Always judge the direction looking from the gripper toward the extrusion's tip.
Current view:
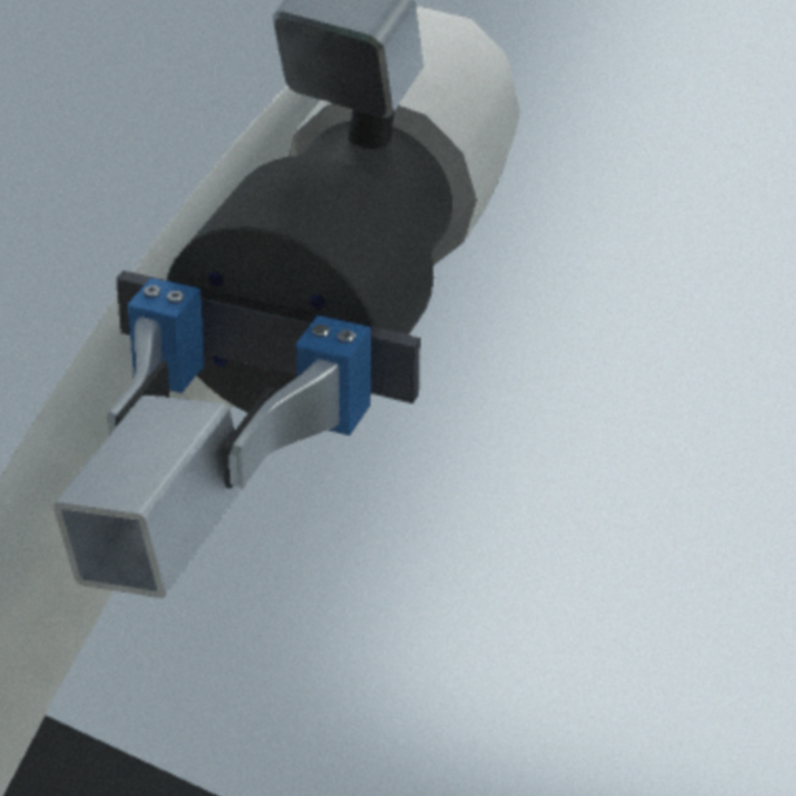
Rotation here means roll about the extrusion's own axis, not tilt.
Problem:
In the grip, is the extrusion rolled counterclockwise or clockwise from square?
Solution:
Clockwise
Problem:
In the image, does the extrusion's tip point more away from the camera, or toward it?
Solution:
Toward
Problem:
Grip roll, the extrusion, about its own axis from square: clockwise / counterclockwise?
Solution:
Clockwise
